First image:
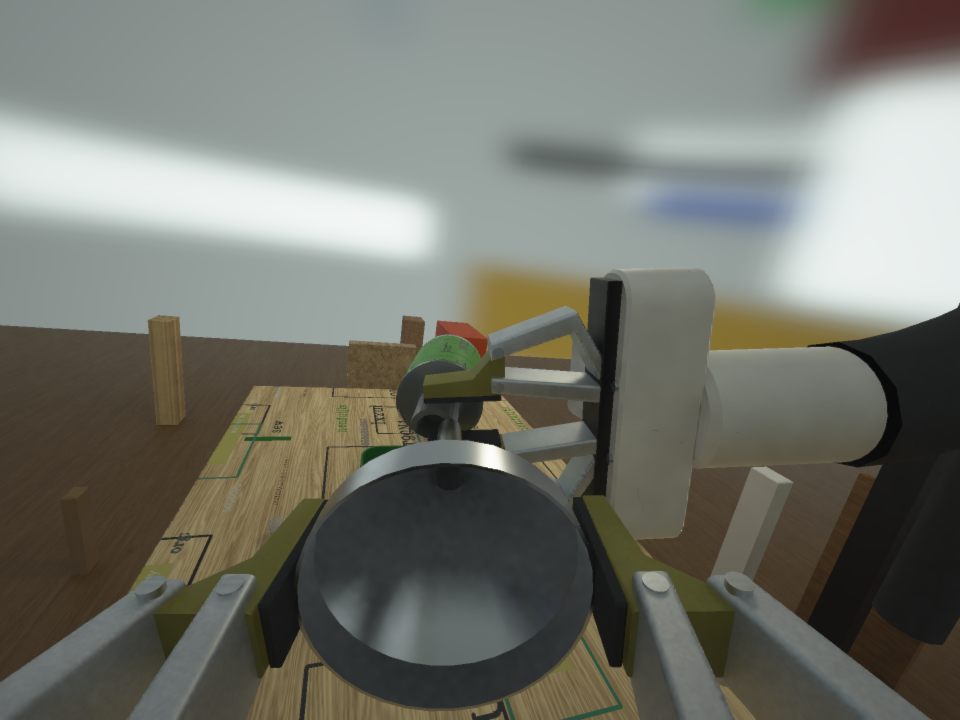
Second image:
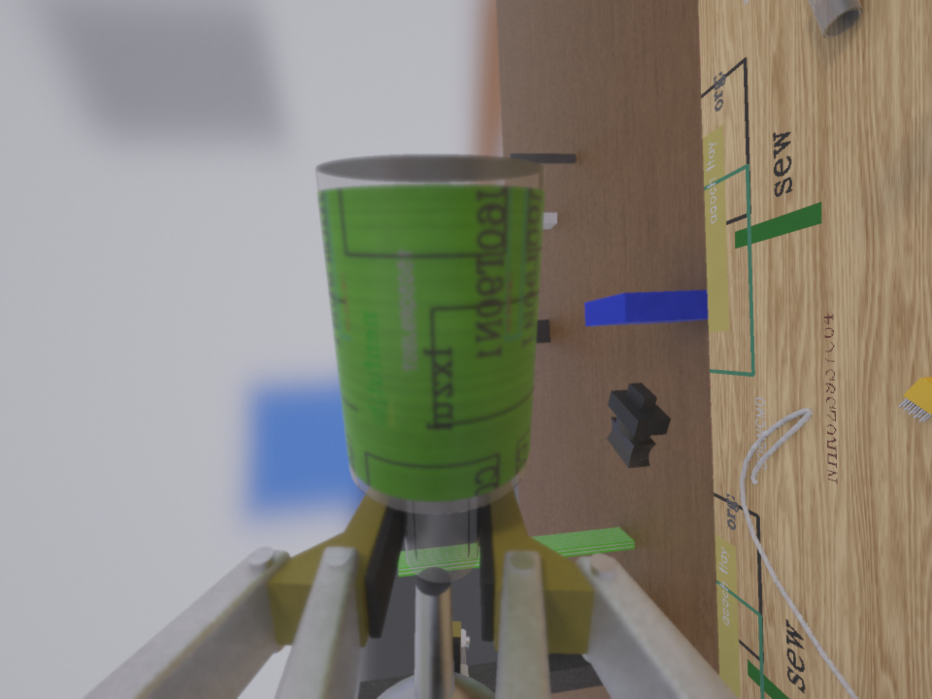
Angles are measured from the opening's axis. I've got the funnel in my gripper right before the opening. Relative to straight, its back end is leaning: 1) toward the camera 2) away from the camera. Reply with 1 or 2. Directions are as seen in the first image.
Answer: 1
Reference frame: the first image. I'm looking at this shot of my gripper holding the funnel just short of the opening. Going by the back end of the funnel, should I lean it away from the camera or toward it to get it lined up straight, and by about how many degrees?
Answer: Away from the camera, 2°
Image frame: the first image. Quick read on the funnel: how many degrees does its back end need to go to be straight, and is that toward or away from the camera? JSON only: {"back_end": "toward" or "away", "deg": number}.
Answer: {"back_end": "away", "deg": 2}
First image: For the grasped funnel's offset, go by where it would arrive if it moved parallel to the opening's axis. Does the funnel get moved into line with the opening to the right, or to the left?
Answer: left
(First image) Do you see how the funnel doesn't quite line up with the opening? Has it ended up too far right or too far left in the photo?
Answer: It's ended up too far right.
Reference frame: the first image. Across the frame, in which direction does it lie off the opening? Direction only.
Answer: right
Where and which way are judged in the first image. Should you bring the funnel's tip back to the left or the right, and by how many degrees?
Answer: The right, 3°
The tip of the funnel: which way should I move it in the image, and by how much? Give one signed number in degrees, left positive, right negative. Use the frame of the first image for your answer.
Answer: -3°
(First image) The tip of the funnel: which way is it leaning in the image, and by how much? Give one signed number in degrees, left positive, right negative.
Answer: 3°
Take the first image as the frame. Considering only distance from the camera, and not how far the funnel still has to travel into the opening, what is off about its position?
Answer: It is too close to the camera
